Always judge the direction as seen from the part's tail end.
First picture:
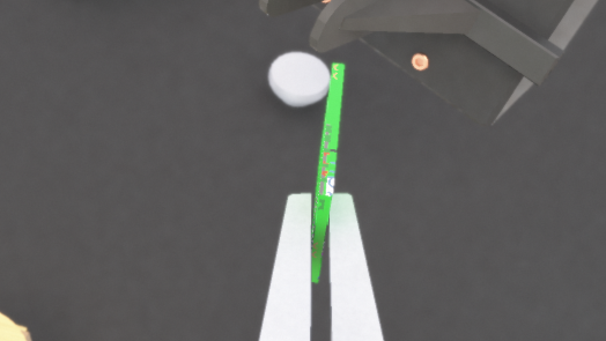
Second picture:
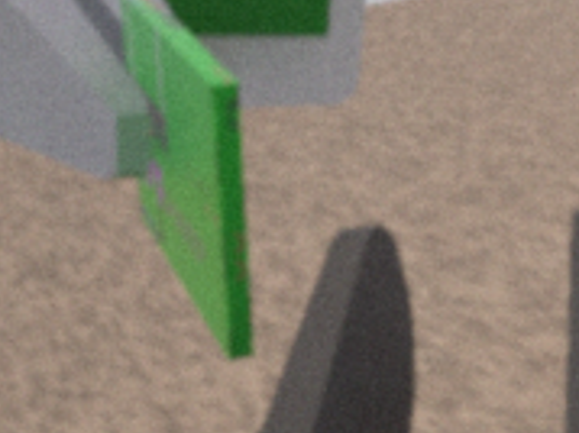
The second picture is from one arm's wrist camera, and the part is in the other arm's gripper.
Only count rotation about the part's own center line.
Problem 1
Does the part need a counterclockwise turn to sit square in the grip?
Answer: Yes
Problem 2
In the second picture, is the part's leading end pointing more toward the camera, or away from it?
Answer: Toward
